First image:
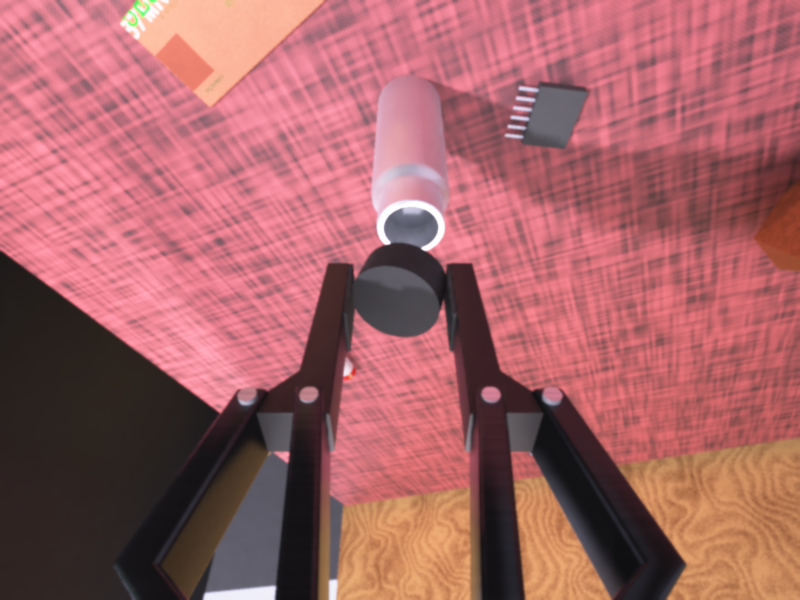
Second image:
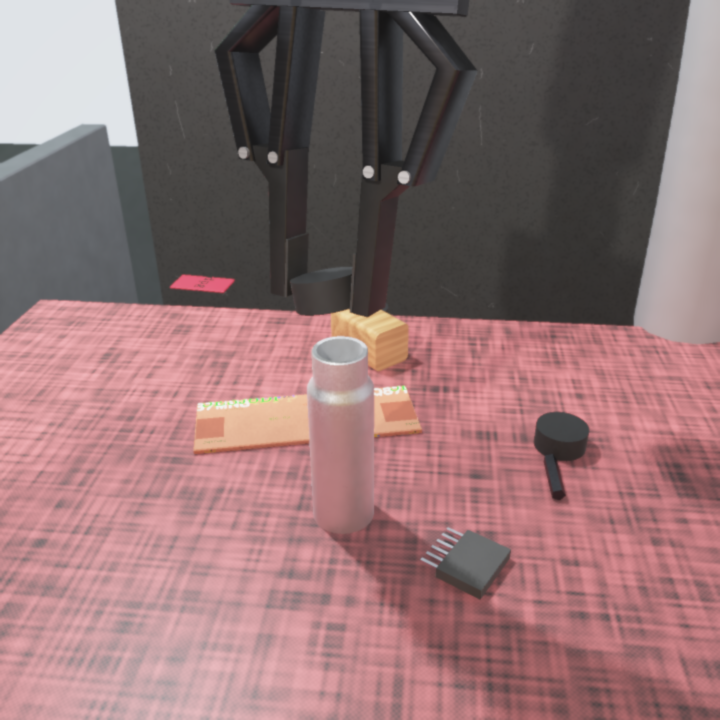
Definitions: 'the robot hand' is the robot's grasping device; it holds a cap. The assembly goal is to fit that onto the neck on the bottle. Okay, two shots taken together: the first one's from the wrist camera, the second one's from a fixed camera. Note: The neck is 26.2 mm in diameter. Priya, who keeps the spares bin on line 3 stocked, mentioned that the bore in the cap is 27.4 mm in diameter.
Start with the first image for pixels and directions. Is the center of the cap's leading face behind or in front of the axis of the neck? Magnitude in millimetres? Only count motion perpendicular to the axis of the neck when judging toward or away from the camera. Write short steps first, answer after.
The first image: leading end at (405, 278), neck at (410, 228)
The second image: leading end at (330, 306), neck at (339, 349)
Let g be the gap along the axis, d the offset away from the first image's camera, and s the offset to the right in the first image
s ≈ -2.2 mm
In the first image it looks 17.5 mm out along the axis: 0.63 g + 0.77 d + 0.01 s = 17.5
In the second image it looks 19.2 mm out along the axis: 0.87 g - 0.43 d - 0.24 s = 19.2
Solving: g = 23.3 mm, d = 3.7 mm
Answer: behind, 3.7 mm
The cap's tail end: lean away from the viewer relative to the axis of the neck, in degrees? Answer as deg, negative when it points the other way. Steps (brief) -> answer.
Leading end at (405, 278)
10 mm back along its center line: (397, 296)
If it were straight, that would be at (405, 299)
The difference has a component of 2.6 px toward the viewer
At about 1.99 px/mm, that's 2.6 / 1.99 = 1.3 mm
Its tail end leans asin(1.3 / 10) = 7° that way, so its leading end points away from the viewer
Answer: -7
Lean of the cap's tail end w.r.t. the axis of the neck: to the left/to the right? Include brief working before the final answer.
Leading end at (405, 278)
10 mm back along its center line: (397, 296)
If it were straight, that would be at (405, 299)
The difference has a component of 7.3 px to the left
At about 2.93 px/mm, that's 7.3 / 2.93 = 2.5 mm
Its tail end leans asin(2.5 / 10) = 14° that way, so its leading end points to the right
Answer: left
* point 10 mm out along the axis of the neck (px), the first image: (411, 246)
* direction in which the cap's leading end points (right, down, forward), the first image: [0.26, -0.62, 0.74]
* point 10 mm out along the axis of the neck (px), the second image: (339, 330)
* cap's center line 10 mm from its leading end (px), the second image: (326, 284)
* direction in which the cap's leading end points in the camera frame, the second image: [0.17, 0.94, 0.29]
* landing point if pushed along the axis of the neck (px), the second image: (331, 351)
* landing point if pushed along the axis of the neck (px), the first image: (405, 236)
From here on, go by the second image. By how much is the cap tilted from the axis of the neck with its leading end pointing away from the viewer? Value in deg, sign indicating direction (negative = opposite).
-14
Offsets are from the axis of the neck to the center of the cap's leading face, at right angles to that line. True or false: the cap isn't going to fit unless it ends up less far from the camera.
False
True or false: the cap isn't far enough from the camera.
True
